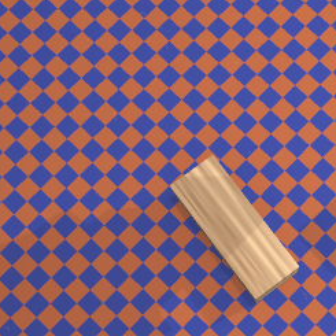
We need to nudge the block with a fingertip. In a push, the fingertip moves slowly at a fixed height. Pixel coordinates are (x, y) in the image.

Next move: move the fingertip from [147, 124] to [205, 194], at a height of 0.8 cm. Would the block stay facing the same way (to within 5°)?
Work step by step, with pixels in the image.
In the image, it goes mostly down.
The center of mass is at [234, 230].
The push's line passes through the center of mass.
Pushing down, through the center of mass, slides it with almost no turn.
Answer: Yes
